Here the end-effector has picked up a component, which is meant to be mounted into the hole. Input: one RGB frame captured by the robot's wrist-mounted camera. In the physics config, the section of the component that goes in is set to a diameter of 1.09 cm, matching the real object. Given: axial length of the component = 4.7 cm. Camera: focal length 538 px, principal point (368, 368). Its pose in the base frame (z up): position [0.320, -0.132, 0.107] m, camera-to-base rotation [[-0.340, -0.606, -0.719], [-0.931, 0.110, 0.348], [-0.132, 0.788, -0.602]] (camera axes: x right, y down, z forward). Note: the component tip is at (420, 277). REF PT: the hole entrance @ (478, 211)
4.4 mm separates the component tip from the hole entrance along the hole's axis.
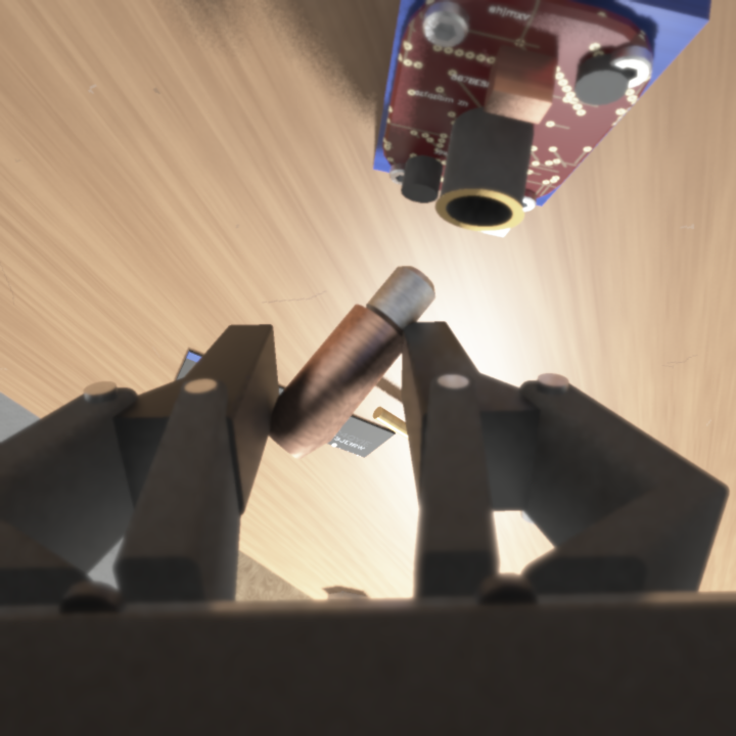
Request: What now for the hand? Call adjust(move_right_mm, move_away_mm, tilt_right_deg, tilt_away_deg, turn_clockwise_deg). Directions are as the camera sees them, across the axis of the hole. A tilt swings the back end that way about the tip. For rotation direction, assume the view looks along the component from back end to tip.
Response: adjust(8.8, -25.8, 28, 1, 0)
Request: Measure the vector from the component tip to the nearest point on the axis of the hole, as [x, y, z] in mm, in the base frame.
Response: [18.3, -15.7, 12.7]
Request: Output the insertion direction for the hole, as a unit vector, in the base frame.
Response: [0.41, -0.23, -0.88]
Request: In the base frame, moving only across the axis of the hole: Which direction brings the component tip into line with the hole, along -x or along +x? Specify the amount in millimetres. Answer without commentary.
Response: +x, 18 mm
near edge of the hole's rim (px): (483, 195)
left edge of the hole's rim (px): (445, 206)
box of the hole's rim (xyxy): [445, 194, 513, 226]
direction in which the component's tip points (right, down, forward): [0.63, -0.77, 0.11]
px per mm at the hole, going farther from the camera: 2.7
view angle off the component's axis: 73 degrees
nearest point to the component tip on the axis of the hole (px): (474, 235)
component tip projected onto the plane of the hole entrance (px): (424, 258)
